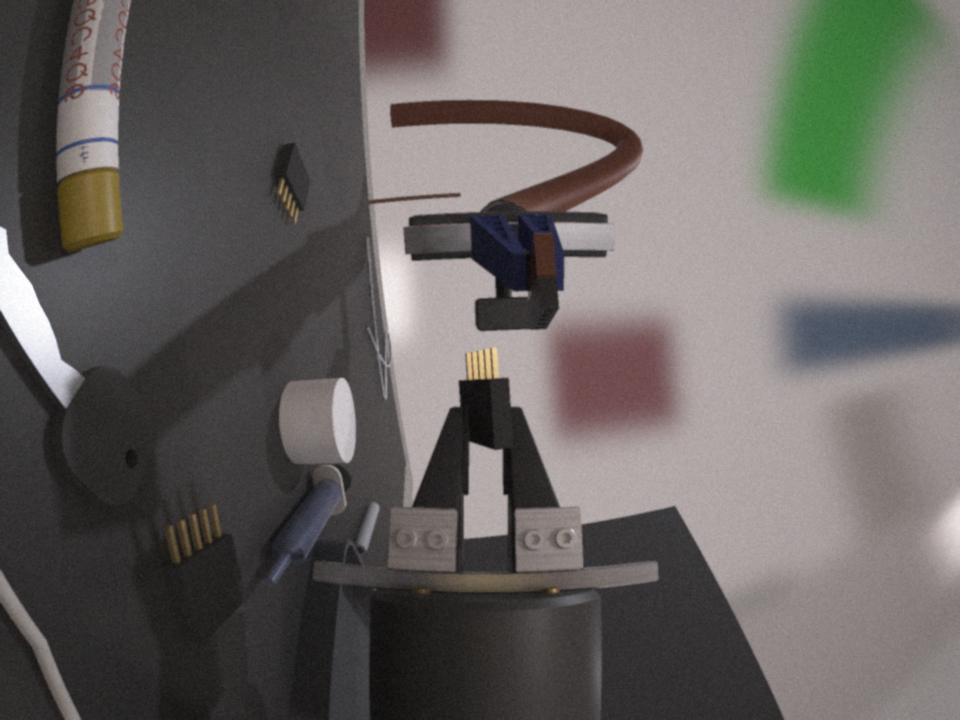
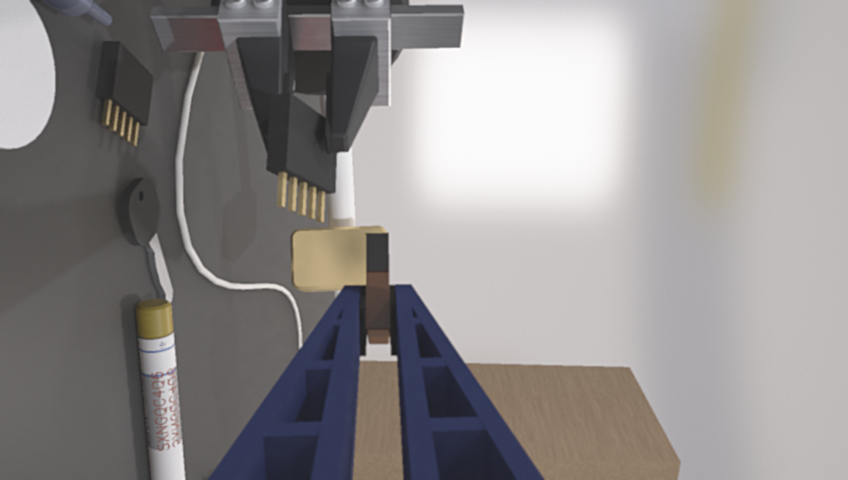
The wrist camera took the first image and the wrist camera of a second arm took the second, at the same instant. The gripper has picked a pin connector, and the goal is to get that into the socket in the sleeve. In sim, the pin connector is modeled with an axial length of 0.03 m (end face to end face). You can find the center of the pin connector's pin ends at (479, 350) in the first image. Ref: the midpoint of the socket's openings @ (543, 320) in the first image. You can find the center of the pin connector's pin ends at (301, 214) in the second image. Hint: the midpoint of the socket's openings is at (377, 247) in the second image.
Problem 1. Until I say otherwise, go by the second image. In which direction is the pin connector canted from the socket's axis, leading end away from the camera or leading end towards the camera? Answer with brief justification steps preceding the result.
Leading end at (301, 214)
20 mm back along its center line: (305, 144)
If it were straight, that would be at (303, 148)
The difference has a component of 4.1 px towards the camera
At about 1.59 px/mm, that's 4.1 / 1.59 = 2.6 mm
Its back end leans asin(2.6 / 20) = 7° that way, so its leading end points away from the camera
So: away
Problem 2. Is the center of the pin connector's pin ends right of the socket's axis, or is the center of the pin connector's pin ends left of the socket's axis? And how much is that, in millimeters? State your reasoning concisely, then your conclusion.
Leading end at (301, 214), socket at (377, 247)
Gap along the axis ≈ 9.1 mm
Pushed straight in, it lands at (300, 246)
Its miss has a component of 77.3 px left
Scale that way ≈ 3.72 px/mm
Offset = 77.3 / 3.72 = 20.8 mm
So: left, 20.8 mm
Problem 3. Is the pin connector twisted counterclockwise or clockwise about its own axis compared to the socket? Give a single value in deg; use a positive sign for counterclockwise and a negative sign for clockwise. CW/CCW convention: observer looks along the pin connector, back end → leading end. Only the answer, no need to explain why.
-24
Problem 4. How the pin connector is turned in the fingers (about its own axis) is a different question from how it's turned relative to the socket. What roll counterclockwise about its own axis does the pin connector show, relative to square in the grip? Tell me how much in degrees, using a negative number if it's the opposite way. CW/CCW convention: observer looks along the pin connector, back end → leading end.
-24
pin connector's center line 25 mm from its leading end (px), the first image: (484, 428)
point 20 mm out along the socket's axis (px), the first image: (546, 382)
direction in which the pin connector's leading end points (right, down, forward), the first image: [-0.07, -1.00, 0.04]
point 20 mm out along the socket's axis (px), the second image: (377, 180)
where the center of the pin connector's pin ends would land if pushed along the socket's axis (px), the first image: (478, 323)
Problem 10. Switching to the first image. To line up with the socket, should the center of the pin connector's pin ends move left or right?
right
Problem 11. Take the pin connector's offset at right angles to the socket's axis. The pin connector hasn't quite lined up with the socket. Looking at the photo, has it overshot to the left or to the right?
It has overshot to the left.
